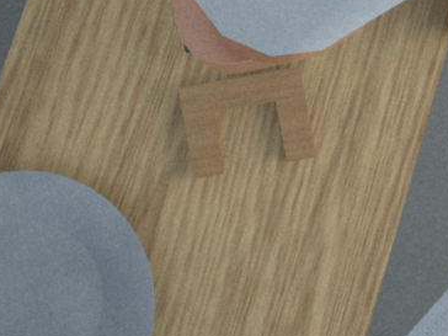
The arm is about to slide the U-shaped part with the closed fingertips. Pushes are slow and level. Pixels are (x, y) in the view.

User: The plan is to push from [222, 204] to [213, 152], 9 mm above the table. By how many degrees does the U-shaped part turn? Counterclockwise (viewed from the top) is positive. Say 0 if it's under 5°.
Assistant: -14
